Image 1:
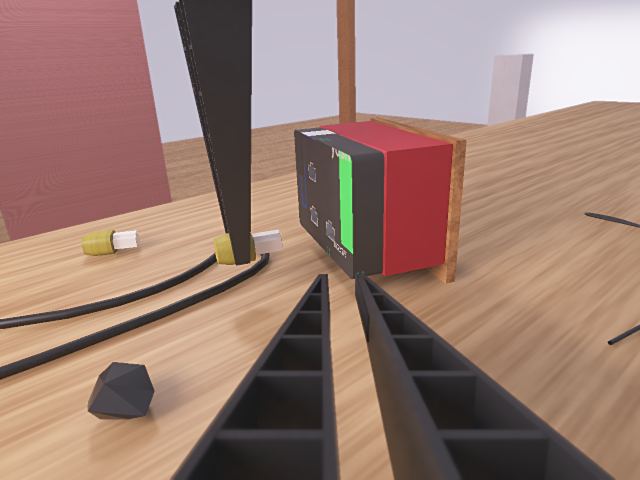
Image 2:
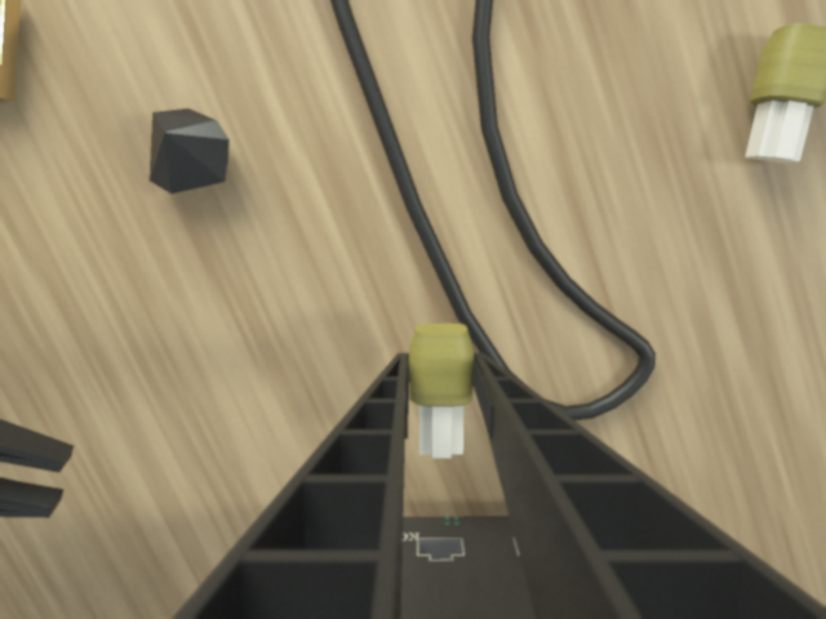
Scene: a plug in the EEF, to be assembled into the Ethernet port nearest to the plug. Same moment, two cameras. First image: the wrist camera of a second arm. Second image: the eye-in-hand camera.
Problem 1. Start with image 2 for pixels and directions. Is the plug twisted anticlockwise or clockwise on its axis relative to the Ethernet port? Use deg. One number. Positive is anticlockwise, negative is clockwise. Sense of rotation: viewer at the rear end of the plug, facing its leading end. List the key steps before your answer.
Across its leading end, its midline runs from [419, 449] to [461, 449]
Matched to the Ethernet port, that would run from [419, 449] to [461, 449]
So it's rolled about 0°
So: 0

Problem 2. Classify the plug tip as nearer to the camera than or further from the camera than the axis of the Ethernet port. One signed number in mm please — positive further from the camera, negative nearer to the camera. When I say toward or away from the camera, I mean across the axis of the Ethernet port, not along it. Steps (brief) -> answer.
Image 2: leading end at [440, 449], Ethernet port at [440, 546]
Image 1: leading end at [279, 240], Ethernet port at [330, 232]
Let g be the gap along the axis, d the offset away from image 2's camera, and s the offset to the right in image 2
s ≈ -0.1 mm
In image 2 it looks 24.6 mm out along the axis: 0.83 g + 0.55 d = 24.6
In image 1 it looks 0.0 mm across the axis (down is positive): 0.9 d - 0.43 s = 0.0
Solving: g = 29.7 mm, d = 0.0 mm
So: 0.0
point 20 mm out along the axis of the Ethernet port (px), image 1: [296, 237]
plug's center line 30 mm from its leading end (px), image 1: [224, 250]
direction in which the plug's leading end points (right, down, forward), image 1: [0.94, -0.16, 0.30]
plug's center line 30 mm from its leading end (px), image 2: [441, 343]
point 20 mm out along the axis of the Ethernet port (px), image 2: [440, 481]
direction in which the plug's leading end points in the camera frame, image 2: [0.01, 0.98, 0.19]
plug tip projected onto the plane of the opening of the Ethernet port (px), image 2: [440, 546]
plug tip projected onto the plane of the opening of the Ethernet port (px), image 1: [330, 232]
